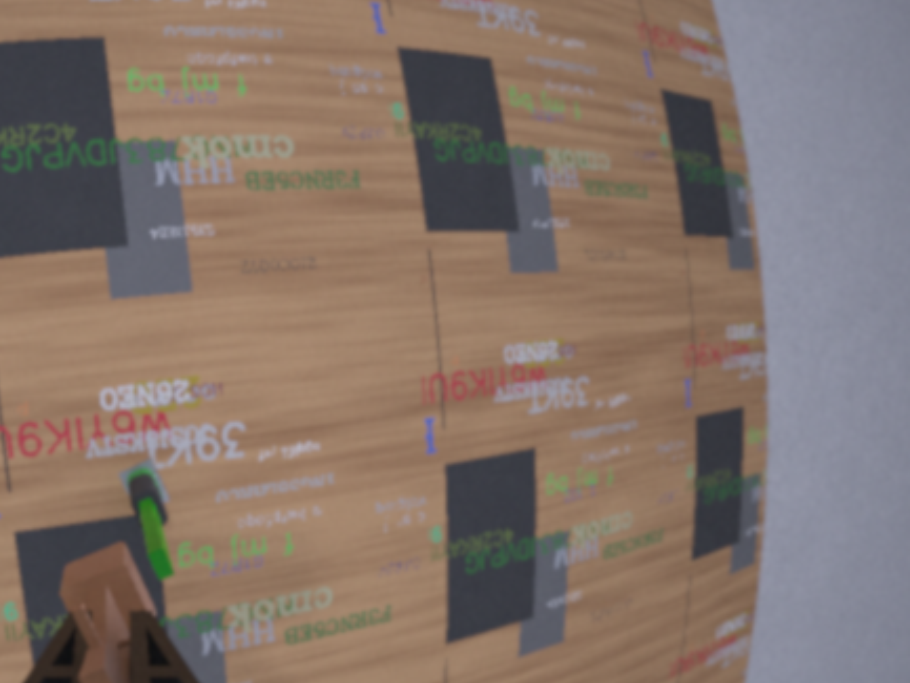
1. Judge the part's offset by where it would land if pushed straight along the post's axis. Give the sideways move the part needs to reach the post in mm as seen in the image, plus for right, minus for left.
+12.2 mm
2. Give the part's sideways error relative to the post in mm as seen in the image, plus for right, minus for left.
-12.2 mm
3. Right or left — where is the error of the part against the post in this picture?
Left
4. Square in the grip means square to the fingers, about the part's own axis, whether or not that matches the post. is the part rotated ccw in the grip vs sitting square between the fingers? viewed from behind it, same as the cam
yes
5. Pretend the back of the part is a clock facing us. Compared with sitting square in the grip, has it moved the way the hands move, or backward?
It has moved backward, 24°.
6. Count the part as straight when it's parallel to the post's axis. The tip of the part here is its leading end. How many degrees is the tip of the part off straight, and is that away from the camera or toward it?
3°, away from the camera
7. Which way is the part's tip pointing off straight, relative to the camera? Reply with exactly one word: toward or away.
away
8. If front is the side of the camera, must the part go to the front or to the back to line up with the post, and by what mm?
To the front, 2.1 mm.
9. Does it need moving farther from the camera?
No.
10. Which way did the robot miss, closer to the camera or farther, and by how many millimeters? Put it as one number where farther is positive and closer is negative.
+2.1 mm
